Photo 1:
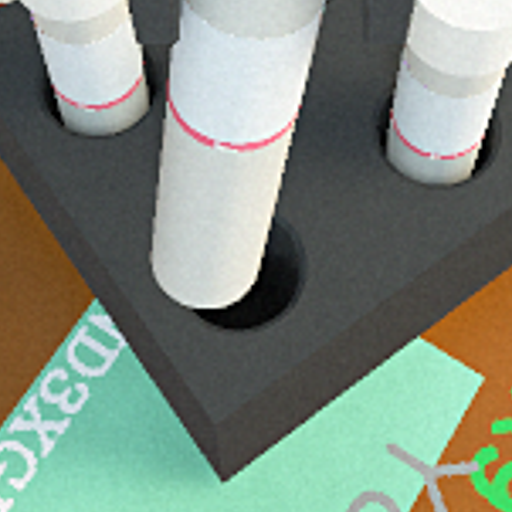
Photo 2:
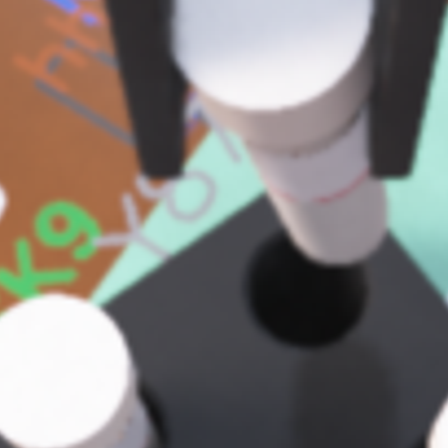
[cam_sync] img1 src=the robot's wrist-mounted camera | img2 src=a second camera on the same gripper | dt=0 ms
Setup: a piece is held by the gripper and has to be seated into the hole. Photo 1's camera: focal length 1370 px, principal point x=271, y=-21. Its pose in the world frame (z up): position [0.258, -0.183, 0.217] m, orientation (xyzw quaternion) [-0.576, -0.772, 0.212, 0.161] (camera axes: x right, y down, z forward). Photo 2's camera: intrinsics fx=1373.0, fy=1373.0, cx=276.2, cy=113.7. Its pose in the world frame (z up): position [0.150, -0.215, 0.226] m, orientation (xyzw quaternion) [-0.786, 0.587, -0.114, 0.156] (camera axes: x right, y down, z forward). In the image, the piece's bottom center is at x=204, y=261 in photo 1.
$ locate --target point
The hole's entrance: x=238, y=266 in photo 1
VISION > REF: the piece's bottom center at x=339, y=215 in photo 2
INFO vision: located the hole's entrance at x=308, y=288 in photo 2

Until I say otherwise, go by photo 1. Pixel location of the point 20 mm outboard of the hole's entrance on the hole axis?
x=235, y=212

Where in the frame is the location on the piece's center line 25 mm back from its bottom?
x=222, y=160

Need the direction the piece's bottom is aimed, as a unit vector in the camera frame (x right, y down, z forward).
[-0.11, 0.60, 0.79]

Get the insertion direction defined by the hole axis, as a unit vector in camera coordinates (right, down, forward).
[0.00, 0.51, 0.86]

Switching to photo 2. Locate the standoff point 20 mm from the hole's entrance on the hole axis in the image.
x=311, y=246

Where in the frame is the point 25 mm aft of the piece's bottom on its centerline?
x=323, y=170

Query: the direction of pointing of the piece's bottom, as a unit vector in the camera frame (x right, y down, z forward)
[0.11, 0.27, 0.96]

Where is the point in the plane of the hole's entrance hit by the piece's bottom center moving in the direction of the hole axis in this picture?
x=334, y=252

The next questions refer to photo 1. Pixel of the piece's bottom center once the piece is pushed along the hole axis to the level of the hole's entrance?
x=209, y=304

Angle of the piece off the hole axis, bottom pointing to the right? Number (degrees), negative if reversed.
-7

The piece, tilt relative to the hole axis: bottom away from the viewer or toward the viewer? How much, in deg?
6° toward

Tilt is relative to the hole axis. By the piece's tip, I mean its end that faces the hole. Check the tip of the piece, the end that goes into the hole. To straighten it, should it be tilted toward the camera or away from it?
Away from it

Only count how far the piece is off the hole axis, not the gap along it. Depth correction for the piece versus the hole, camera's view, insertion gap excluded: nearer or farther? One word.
farther

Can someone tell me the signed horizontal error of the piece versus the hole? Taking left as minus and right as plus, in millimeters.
-4.2 mm

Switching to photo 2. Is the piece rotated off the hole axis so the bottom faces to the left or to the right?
right
